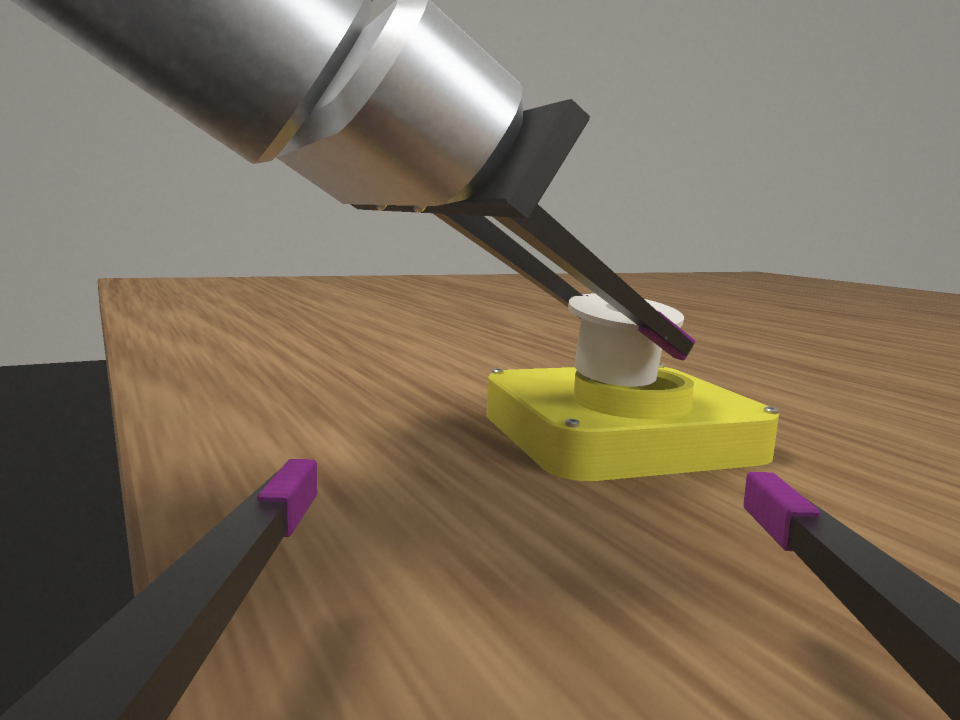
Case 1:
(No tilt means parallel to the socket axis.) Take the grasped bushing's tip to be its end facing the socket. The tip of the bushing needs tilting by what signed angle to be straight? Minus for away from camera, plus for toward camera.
+6°
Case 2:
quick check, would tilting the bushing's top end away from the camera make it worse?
no
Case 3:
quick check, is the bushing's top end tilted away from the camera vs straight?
no
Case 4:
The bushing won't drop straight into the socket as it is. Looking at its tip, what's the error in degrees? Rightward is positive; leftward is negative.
-5°
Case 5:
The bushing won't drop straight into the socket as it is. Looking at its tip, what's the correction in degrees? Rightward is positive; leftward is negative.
+5°
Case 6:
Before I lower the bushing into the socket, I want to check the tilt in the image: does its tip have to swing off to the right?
Yes
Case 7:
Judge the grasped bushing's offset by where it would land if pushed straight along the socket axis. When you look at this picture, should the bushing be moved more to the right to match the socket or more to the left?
right
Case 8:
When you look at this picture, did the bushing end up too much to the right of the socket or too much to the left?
left
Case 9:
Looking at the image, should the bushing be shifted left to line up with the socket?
No
